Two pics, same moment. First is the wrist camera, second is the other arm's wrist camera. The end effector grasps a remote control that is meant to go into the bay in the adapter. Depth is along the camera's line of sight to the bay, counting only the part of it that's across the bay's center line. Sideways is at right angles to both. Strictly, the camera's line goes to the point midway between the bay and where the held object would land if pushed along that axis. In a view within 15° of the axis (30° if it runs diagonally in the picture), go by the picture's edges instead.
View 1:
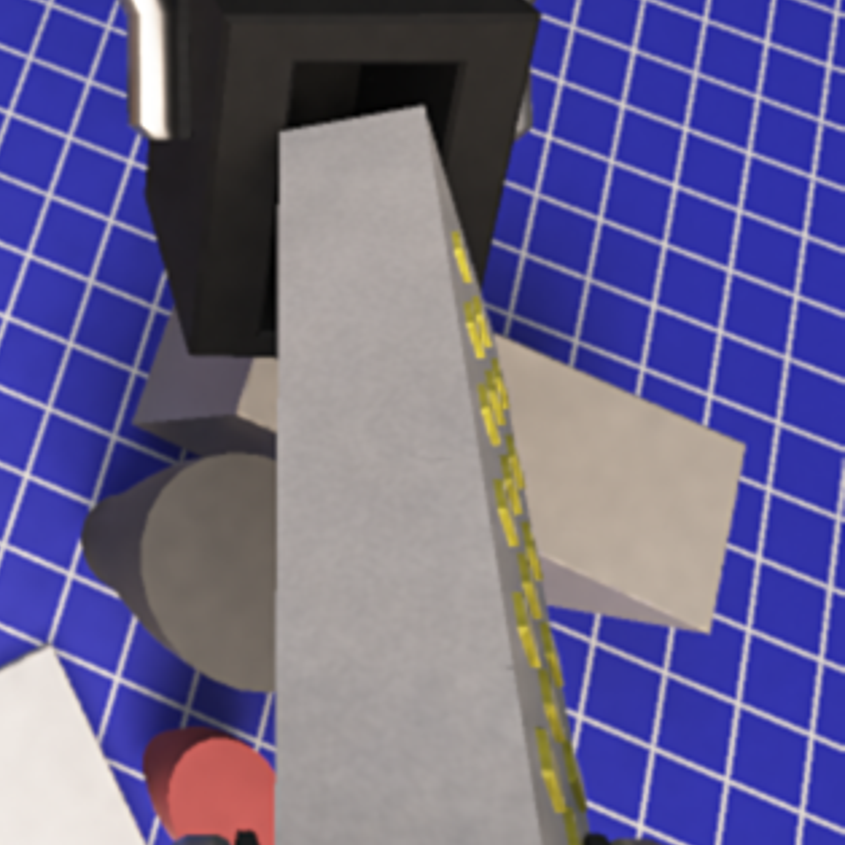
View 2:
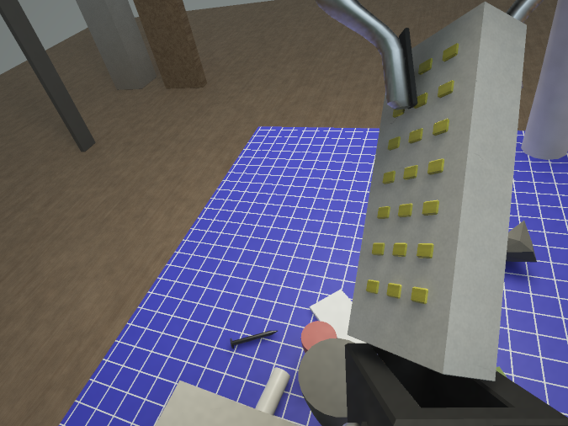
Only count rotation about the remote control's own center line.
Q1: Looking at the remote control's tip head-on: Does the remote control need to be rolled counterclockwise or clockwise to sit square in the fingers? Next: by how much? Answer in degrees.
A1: 23.7 degrees counterclockwise
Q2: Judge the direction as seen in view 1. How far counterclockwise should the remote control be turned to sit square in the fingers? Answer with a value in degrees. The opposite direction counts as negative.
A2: -23.7
